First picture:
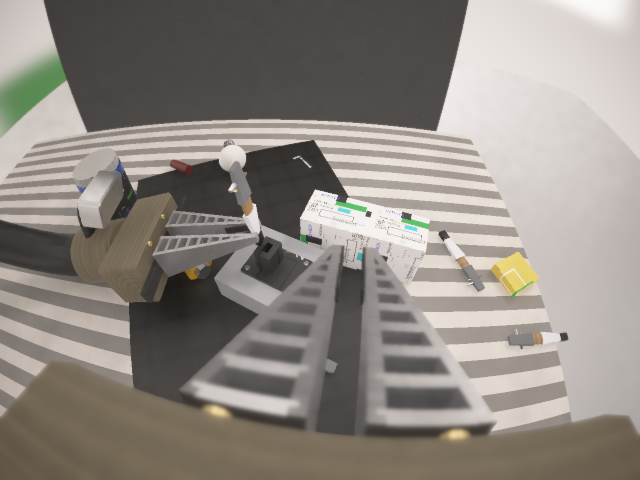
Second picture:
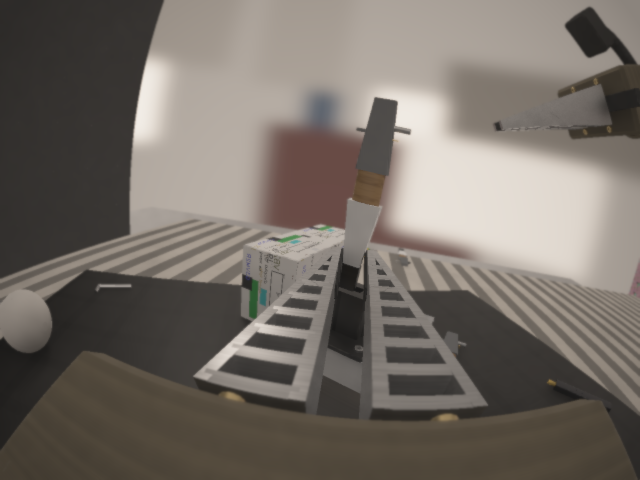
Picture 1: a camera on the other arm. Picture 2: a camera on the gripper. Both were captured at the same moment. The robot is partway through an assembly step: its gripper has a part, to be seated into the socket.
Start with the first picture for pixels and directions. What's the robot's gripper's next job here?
Tilt the part's back end 6° right, pivoting on its tip. Roll it 11° clockwise, as seen from its back end. Move the part 5.4 mm right and 5.6 mm closer to the camera. Then slide it straight in.
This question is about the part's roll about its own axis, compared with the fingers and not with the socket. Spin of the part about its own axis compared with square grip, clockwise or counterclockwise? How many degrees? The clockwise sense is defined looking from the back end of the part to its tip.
Clockwise, 16°
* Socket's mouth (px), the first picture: (267, 247)
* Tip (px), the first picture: (260, 241)
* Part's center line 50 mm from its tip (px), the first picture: (246, 202)
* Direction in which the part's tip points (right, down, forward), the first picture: [0.06, 0.59, 0.81]
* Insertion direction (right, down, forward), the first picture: [-0.03, 0.63, 0.78]
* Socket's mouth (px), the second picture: (353, 288)
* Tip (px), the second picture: (345, 286)
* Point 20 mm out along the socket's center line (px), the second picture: (360, 249)
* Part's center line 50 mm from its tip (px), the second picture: (370, 181)
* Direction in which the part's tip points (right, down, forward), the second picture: [-0.18, 0.93, 0.33]
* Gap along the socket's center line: 2.7 mm
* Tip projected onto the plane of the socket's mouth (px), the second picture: (344, 292)
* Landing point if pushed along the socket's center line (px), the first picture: (260, 243)
